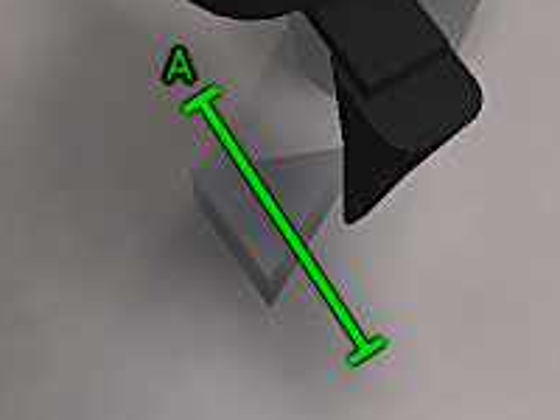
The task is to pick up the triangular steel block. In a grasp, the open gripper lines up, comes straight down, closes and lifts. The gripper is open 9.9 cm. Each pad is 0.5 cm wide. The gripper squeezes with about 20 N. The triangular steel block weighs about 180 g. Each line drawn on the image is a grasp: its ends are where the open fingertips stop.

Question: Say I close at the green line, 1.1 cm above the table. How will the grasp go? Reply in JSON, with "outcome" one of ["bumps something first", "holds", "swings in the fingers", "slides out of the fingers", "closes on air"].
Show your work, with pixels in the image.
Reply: Open fingertips: [200, 99] and [366, 350]
Way in: clear.
The fingers overlap it by 1.3 cm from their tips.
Width at the pads: 2.8 cm
Once gripped, the pads press on it about 25° from head-on.
Weight: about 180 g
Center of mass: [271, 213], 0.2 cm horizontally from the middle of where it's gripped
The pads can hold that.
Answer: {"outcome": "holds"}
